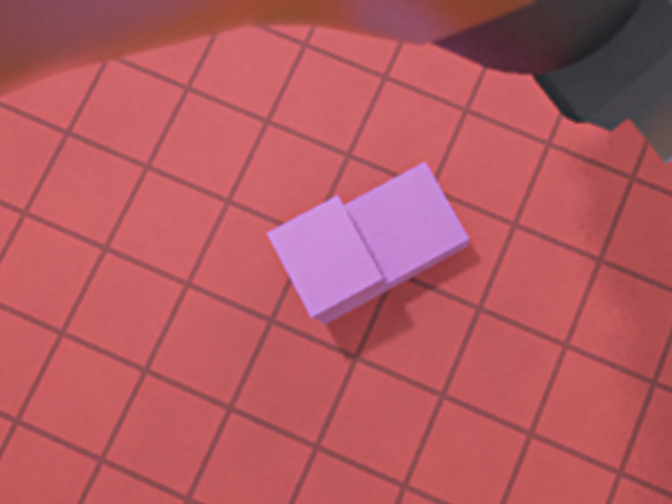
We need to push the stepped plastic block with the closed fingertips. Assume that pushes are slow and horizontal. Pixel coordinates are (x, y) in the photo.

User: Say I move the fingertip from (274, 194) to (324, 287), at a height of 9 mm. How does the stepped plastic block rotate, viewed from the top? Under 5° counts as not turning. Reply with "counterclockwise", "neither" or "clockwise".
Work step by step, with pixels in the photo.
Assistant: In the photo, it goes mostly down.
The center of mass is at (360, 248).
The push's line passes left of the center of mass.
Pushing down, left of the center of mass, turns it counterclockwise.
Answer: counterclockwise
